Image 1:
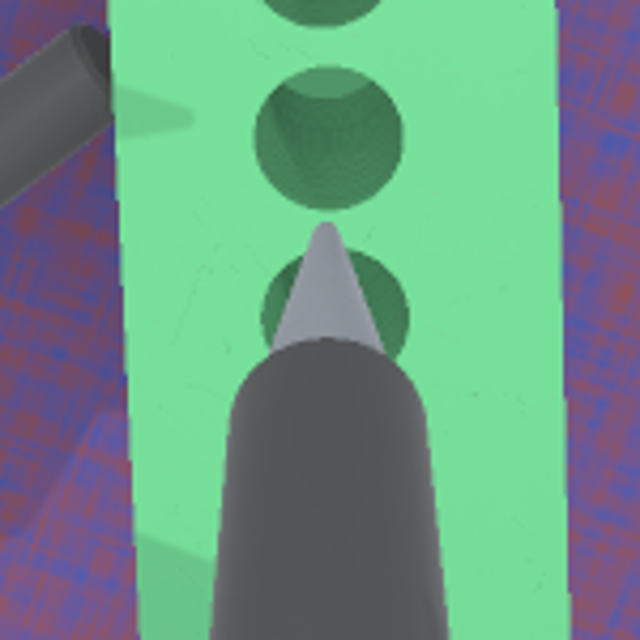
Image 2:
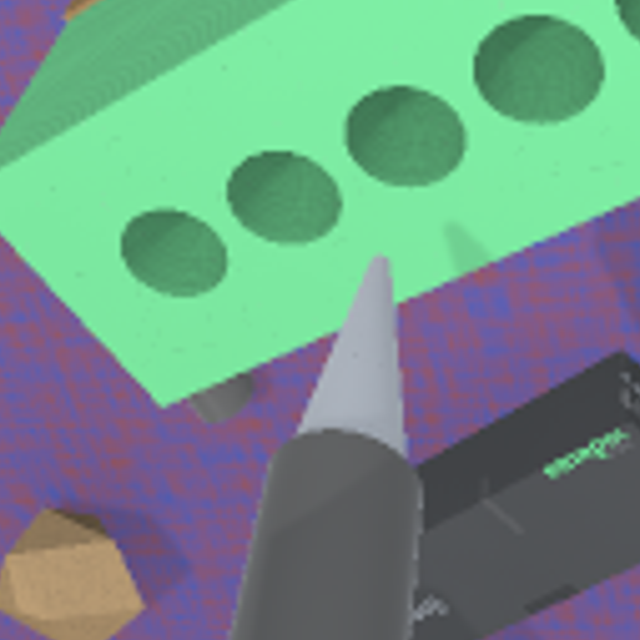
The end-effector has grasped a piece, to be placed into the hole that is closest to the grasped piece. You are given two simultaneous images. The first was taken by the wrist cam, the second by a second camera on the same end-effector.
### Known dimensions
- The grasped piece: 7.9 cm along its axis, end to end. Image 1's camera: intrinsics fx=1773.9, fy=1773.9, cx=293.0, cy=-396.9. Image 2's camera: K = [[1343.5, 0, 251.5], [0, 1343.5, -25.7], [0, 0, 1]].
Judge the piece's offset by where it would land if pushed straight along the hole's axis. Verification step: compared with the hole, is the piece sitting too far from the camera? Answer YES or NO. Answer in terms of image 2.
YES
